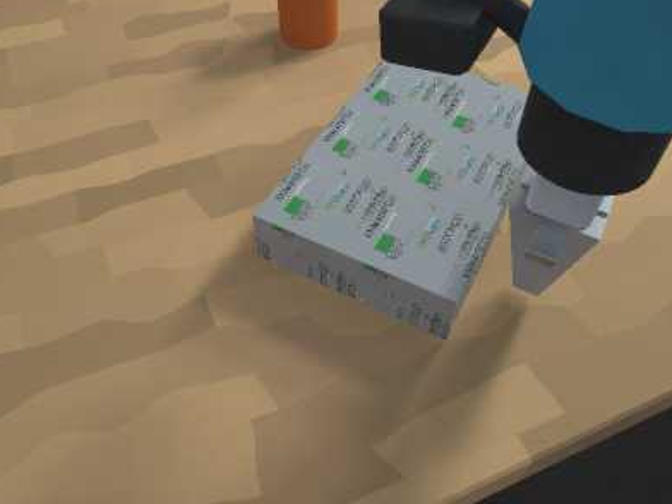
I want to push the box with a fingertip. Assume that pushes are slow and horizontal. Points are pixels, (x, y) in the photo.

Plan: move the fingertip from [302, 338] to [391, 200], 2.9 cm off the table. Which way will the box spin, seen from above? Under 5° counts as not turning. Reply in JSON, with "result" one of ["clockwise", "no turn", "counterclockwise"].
{"result": "no turn"}
